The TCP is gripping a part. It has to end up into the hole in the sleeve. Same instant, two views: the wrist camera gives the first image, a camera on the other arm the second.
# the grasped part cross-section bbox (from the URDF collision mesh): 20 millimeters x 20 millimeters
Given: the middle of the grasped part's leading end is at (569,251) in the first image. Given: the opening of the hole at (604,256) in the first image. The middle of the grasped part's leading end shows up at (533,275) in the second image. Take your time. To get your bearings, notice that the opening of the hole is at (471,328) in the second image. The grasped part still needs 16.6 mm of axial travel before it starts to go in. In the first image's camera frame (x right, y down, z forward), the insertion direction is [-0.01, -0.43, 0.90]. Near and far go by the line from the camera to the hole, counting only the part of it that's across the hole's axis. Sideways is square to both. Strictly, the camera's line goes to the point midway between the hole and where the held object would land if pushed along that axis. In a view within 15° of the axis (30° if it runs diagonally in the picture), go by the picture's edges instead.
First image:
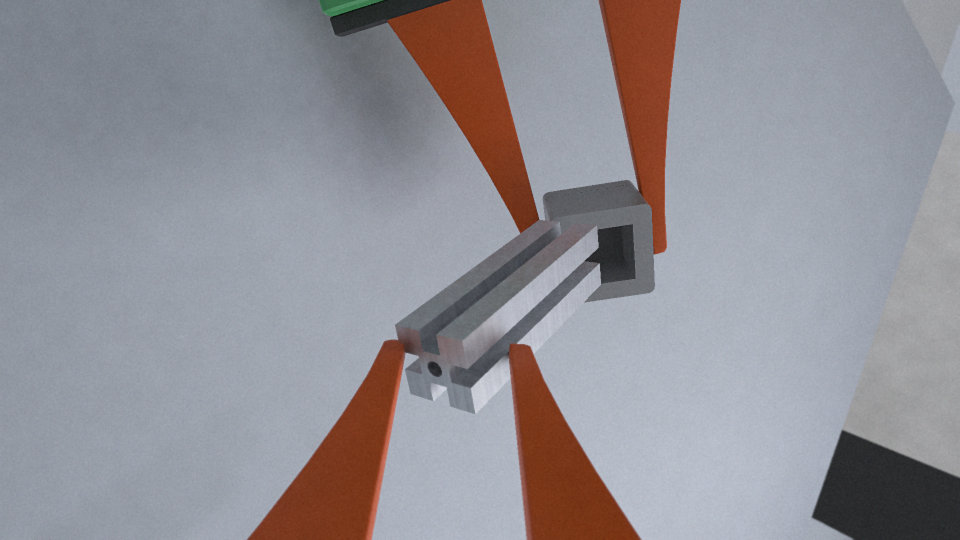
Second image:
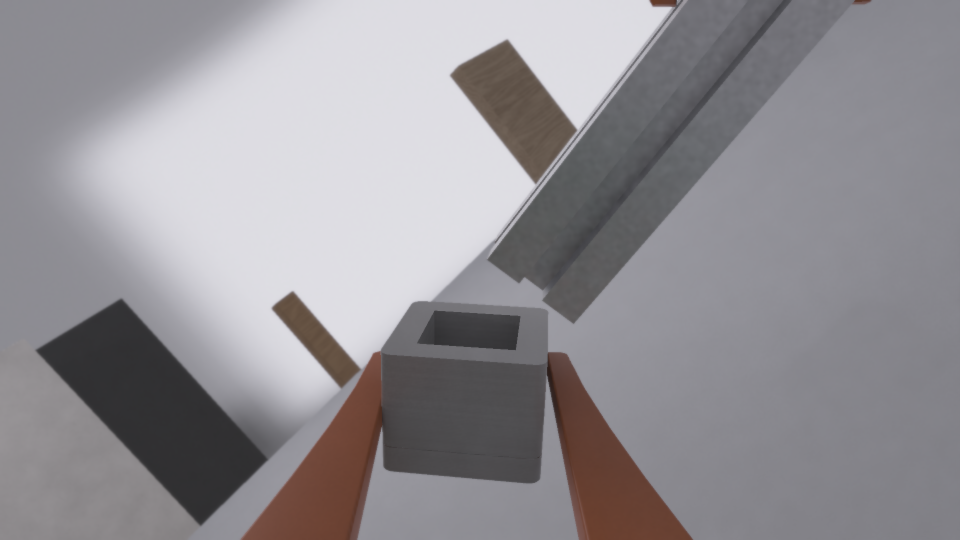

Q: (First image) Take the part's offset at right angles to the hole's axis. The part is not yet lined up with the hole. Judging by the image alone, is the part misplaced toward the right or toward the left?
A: Toward the left
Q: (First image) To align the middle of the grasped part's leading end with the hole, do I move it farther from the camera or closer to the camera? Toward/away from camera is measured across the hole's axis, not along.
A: farther
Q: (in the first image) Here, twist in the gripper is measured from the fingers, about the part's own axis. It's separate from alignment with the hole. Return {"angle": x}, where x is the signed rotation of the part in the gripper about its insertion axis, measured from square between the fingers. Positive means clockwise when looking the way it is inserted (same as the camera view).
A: {"angle": -13}
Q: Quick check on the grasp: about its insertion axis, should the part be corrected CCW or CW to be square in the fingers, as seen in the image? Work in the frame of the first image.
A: CW
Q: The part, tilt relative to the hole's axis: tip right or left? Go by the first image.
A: right
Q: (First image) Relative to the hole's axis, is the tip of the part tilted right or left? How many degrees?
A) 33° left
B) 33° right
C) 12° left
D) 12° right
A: B
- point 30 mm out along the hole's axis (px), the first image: (623,297)
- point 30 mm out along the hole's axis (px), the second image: (475,196)
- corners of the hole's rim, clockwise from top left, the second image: (434,310), (520,315), (515,350), (416,343)
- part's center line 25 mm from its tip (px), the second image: (614,175)
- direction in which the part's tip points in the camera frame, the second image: [-0.58, 0.75, 0.31]
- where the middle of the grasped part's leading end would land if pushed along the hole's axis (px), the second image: (529,352)
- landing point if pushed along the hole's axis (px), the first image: (562,232)
